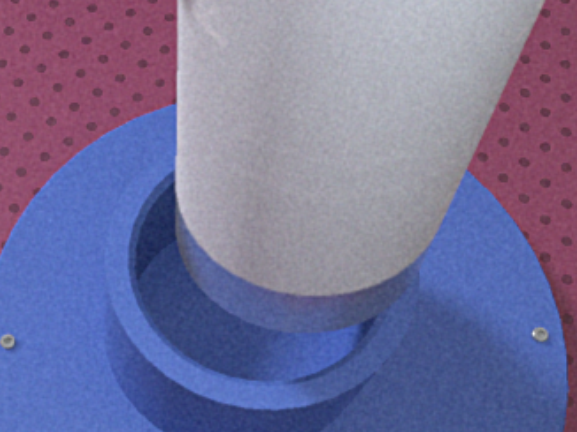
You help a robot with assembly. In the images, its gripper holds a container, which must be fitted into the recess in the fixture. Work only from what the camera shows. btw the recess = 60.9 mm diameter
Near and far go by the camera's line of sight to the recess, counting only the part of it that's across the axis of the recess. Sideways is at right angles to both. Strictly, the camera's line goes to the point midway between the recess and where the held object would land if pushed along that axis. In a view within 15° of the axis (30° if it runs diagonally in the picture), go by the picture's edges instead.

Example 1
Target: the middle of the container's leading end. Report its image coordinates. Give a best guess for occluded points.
(298, 229)
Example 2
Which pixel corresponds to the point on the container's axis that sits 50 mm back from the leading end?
(336, 59)
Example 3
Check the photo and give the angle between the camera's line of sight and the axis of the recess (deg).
29 deg
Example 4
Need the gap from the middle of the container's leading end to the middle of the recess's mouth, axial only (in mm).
15.9 mm
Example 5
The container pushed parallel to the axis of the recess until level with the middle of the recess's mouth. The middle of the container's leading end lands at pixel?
(284, 262)
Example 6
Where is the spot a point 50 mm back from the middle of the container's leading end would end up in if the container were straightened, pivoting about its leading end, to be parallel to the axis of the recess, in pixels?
(361, 83)
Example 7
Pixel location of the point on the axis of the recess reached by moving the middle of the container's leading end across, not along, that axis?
(274, 226)
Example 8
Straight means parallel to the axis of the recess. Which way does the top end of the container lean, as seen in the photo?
Left
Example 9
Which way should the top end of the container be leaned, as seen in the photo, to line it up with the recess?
Right
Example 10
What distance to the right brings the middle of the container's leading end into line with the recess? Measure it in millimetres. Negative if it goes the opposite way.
-5.3
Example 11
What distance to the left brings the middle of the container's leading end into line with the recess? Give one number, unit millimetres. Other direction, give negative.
5.3
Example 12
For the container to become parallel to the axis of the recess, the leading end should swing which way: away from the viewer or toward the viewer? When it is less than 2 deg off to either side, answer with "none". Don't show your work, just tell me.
away
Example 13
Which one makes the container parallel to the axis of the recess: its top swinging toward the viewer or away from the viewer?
toward
